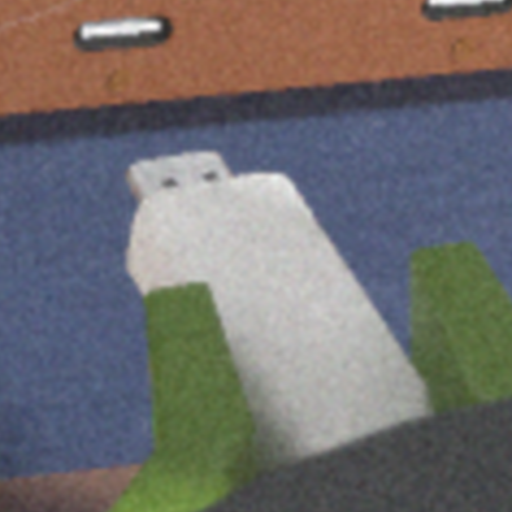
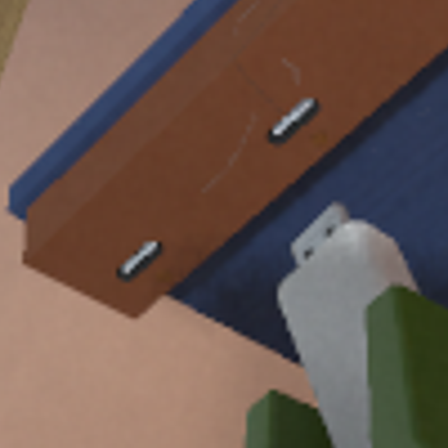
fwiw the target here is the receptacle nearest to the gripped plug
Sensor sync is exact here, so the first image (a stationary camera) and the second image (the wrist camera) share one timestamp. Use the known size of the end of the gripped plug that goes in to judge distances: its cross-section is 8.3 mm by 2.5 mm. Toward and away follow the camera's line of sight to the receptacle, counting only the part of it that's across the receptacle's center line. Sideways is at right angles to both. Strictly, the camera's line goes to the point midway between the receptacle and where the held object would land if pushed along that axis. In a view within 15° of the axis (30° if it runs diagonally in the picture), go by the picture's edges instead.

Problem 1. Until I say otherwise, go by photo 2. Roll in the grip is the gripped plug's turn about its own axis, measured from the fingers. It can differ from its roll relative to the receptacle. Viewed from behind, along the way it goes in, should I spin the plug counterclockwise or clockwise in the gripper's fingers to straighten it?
counterclockwise
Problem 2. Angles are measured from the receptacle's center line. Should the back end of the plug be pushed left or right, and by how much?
Left, 11°
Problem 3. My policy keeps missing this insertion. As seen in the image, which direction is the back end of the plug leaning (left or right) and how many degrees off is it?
Right, 11 degrees
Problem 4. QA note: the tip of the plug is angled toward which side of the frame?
Left
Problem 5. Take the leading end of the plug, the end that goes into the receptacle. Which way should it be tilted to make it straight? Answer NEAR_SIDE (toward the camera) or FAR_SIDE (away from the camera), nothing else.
NEAR_SIDE
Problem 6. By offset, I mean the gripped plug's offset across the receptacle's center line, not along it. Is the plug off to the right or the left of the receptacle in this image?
The right
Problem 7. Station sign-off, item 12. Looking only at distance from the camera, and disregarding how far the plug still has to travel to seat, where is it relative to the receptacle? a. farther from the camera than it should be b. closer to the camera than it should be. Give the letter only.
a
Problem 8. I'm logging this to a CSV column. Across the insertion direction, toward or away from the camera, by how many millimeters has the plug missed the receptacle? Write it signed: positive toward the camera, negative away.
-1.4
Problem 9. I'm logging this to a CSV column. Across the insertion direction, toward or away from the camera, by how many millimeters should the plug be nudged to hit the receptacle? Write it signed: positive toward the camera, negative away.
1.4
